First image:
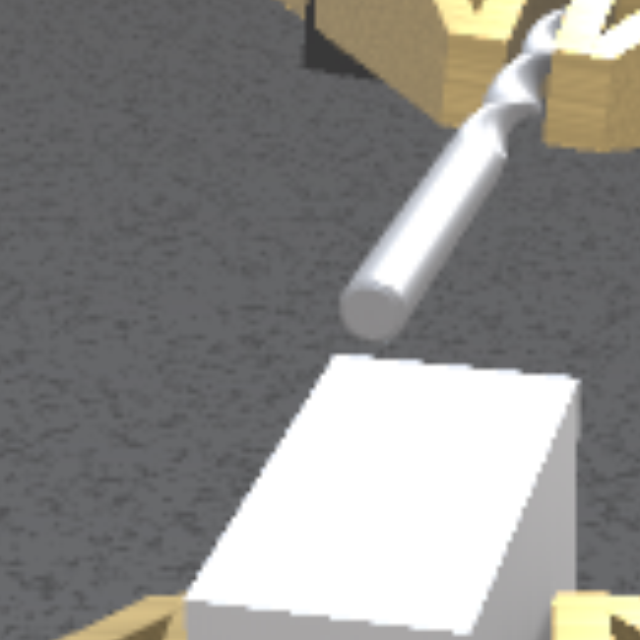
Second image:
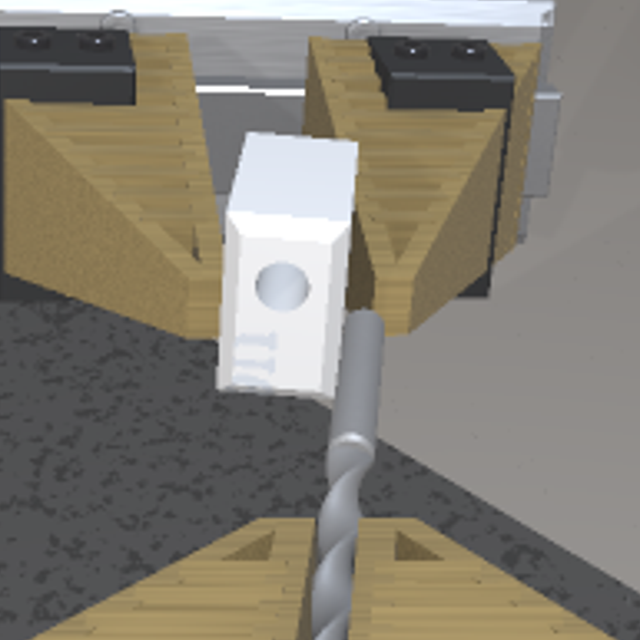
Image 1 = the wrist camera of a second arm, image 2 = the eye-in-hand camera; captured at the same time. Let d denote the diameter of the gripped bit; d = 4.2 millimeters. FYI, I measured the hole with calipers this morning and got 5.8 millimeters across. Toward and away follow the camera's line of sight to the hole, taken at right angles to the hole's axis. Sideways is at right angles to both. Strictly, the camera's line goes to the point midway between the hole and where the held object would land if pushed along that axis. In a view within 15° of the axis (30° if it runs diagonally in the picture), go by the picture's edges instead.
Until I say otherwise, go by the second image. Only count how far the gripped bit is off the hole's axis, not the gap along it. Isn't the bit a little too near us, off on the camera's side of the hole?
Yes
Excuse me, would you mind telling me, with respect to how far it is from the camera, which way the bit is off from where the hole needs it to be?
Too near the camera
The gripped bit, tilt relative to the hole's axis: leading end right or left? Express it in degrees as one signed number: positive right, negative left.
1
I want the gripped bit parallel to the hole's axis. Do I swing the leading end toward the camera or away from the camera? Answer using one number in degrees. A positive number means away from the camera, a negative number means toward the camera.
1
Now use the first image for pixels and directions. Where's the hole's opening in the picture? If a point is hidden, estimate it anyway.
[465, 473]
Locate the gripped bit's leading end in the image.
[370, 313]
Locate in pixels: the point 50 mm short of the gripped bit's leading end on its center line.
[551, 45]
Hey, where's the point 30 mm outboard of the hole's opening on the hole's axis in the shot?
[571, 251]
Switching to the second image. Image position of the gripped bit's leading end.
[364, 325]
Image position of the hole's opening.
[282, 287]
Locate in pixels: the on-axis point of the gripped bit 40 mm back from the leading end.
[340, 551]
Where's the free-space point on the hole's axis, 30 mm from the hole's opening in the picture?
[259, 423]
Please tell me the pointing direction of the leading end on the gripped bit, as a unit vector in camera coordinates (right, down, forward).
[0.02, -0.43, 0.90]
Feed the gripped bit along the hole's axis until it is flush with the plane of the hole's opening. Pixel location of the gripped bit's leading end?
[367, 272]
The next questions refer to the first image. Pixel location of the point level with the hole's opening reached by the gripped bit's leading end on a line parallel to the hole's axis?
[308, 414]
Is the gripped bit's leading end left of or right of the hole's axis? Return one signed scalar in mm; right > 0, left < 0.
-9.2
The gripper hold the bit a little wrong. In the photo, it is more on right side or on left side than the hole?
Left side
